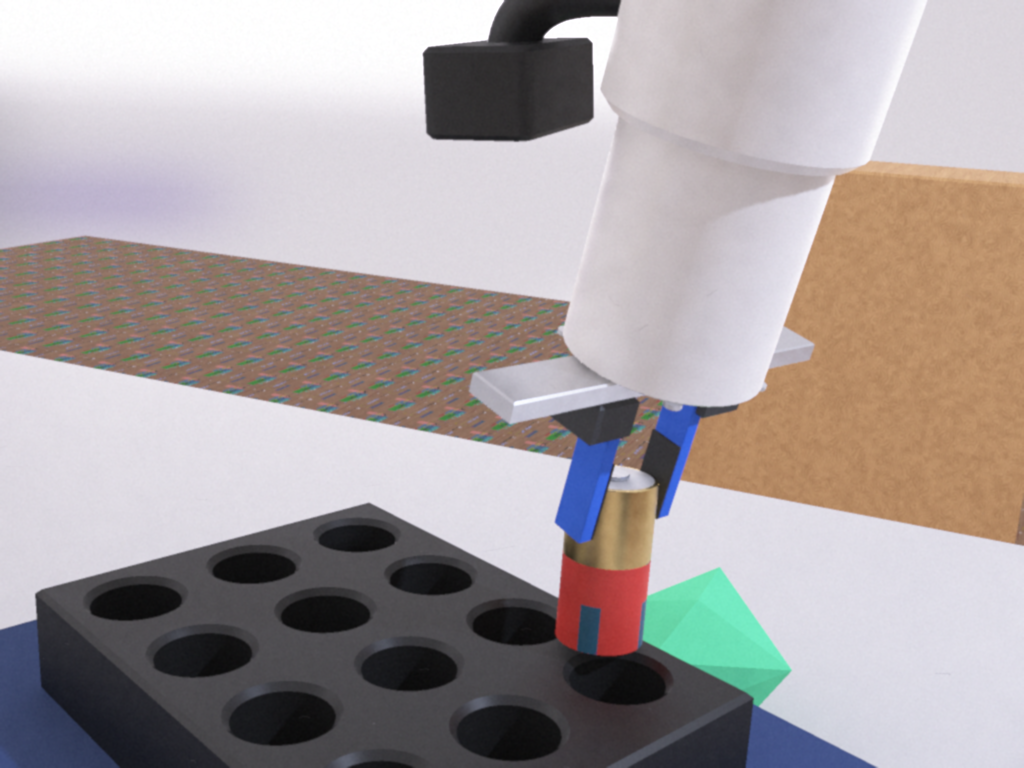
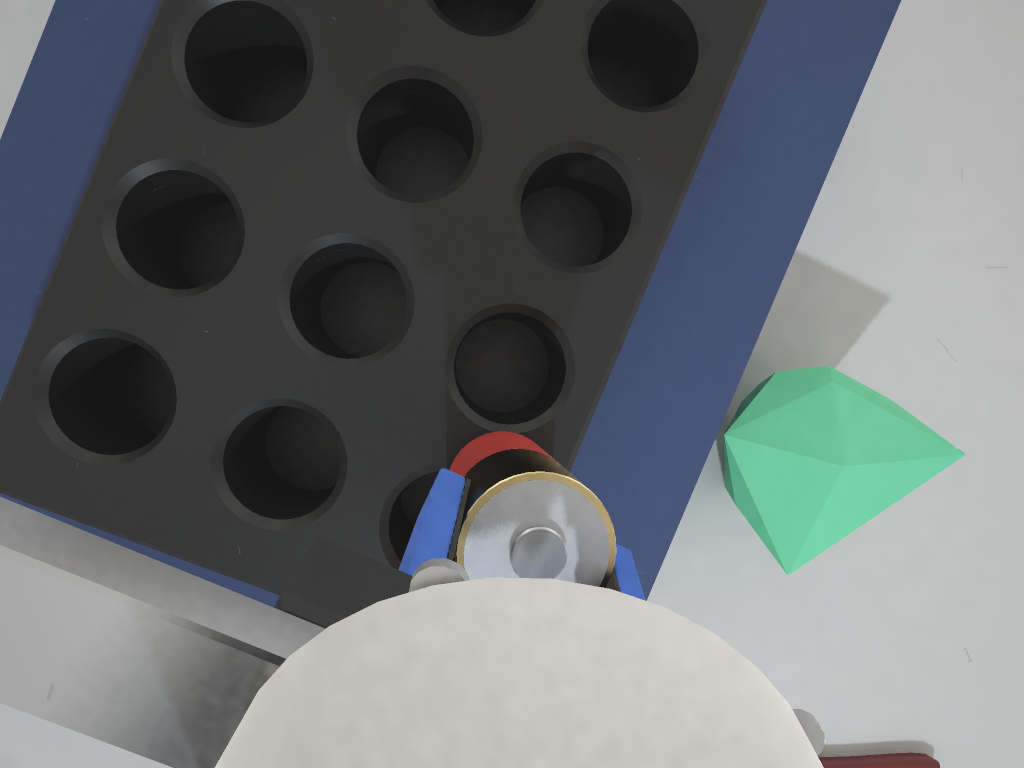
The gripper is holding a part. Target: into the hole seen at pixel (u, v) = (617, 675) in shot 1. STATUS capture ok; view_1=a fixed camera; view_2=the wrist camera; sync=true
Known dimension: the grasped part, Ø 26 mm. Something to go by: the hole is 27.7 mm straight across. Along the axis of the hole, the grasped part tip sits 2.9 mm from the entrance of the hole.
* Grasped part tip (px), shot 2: (501, 485)
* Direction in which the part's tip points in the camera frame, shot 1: [-0.07, 0.97, 0.22]
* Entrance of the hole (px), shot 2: (444, 528)
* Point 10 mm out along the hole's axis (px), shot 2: (443, 541)
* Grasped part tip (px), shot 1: (598, 637)

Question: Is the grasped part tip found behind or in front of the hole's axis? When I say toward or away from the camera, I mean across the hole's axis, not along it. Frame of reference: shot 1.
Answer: Behind
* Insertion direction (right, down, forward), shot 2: [-0.08, -0.05, 1.00]
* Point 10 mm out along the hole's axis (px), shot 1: (620, 644)
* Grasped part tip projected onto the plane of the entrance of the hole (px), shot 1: (598, 646)
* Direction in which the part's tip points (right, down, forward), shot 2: [-0.13, -0.05, 0.99]
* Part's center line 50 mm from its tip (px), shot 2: (537, 553)

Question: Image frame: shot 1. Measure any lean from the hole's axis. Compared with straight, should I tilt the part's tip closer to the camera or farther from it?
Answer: Farther from the camera.

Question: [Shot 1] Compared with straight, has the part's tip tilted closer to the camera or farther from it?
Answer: Closer to the camera.

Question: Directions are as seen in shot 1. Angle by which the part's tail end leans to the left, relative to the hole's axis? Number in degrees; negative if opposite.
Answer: -1
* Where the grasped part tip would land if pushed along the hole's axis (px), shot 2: (500, 482)
